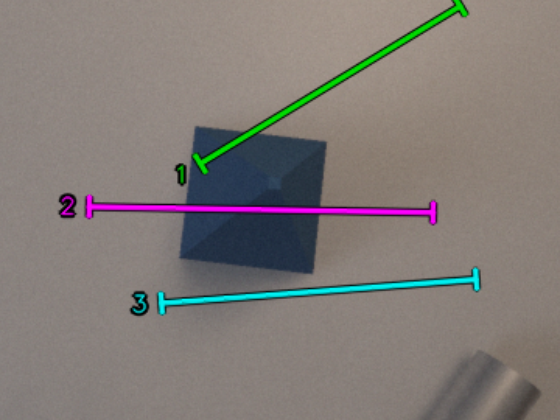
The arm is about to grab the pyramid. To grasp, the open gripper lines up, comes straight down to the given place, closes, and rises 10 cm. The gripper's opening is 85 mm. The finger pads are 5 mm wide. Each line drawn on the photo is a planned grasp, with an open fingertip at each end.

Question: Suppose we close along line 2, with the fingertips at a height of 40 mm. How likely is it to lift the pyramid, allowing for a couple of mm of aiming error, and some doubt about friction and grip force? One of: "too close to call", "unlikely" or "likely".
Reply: likely
